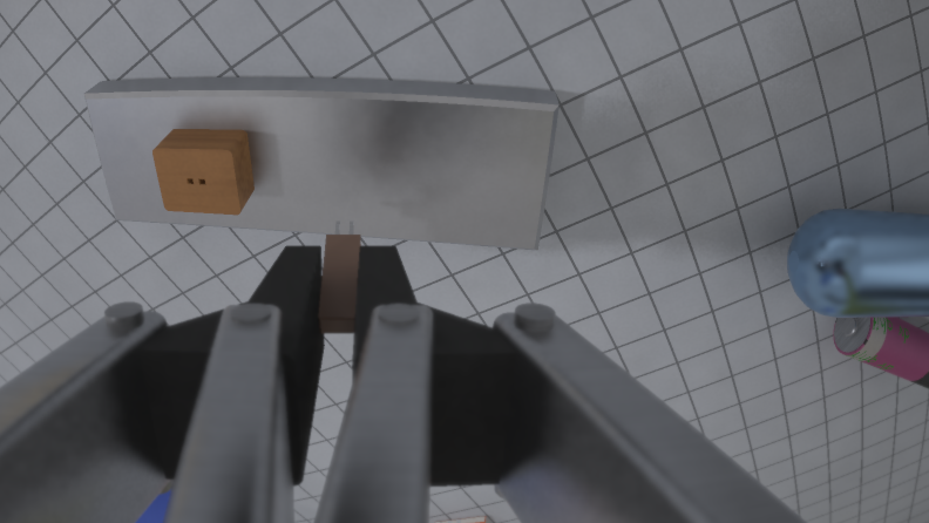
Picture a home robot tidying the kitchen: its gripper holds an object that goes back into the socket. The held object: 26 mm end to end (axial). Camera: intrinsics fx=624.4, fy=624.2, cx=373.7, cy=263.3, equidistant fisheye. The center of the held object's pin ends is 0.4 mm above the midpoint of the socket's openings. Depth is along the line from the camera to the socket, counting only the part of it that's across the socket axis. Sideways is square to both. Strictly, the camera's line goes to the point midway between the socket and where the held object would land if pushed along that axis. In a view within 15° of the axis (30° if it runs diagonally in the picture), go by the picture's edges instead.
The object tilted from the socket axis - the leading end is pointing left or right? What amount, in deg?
left, 9 deg
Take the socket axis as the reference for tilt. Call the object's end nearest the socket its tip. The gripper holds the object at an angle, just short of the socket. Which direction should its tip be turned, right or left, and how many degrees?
Right, 9 degrees
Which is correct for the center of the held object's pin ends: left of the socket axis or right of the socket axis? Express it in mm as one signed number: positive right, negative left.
28.2
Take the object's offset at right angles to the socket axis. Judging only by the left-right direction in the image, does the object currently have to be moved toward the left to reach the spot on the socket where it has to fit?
Yes
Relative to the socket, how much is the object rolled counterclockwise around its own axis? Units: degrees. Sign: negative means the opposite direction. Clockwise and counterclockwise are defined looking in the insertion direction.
-1
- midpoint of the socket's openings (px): [196, 181]
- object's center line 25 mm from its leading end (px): [339, 320]
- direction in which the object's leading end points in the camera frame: [0.00, -0.65, 0.76]
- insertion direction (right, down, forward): [0.15, -0.60, 0.79]
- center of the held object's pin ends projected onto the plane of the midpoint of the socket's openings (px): [345, 221]
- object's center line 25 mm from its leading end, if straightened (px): [314, 311]
